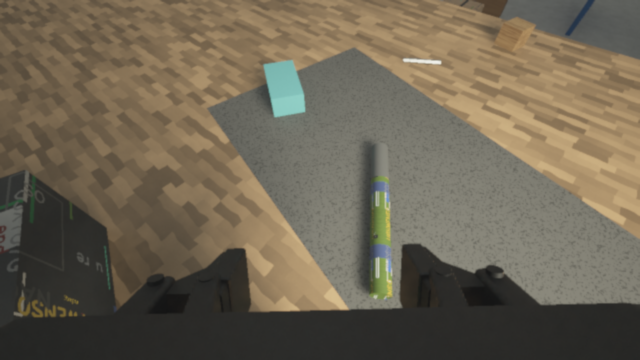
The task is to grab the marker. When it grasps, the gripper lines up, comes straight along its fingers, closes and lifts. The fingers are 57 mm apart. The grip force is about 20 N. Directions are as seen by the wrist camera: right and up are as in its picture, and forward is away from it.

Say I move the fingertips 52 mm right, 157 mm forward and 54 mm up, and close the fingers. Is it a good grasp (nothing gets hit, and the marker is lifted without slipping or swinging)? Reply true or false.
true
